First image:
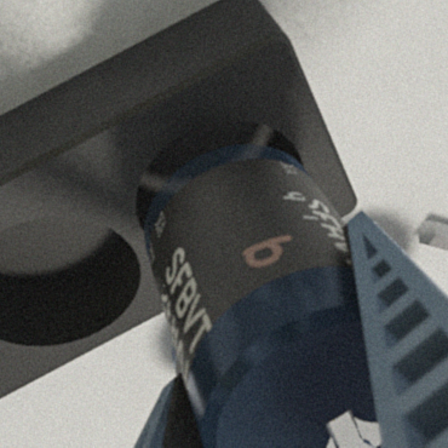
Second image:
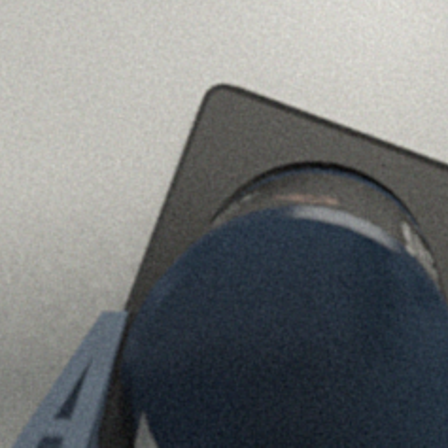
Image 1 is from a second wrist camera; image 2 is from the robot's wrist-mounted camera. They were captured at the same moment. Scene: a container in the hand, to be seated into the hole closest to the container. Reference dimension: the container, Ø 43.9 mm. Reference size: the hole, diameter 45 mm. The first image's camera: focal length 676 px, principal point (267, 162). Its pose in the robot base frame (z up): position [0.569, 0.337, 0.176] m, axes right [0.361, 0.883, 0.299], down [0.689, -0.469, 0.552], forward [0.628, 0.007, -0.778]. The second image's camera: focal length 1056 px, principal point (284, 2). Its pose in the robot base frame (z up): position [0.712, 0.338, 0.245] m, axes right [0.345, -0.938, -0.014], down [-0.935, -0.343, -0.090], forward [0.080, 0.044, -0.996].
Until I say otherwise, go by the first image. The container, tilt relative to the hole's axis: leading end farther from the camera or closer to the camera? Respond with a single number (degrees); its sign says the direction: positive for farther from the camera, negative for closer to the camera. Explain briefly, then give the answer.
If it were straight, the container would be seen about 42° from end-on
It's seen about 38° from end-on
Its back end leans 42 - 38 = 4° closer to the camera, so its leading end points farther from the camera
=> 4
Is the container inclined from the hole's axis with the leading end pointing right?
no
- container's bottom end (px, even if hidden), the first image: (231, 219)
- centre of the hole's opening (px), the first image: (223, 195)
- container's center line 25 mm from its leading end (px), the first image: (263, 282)
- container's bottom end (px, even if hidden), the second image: (316, 290)
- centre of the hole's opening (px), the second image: (313, 280)
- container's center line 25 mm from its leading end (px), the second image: (308, 326)
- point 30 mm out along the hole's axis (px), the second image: (316, 312)
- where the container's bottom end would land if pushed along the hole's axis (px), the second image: (315, 281)
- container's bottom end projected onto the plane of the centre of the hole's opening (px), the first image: (221, 196)
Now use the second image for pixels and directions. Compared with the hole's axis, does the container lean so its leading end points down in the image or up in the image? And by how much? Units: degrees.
2° up
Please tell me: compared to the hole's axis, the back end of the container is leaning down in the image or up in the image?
down
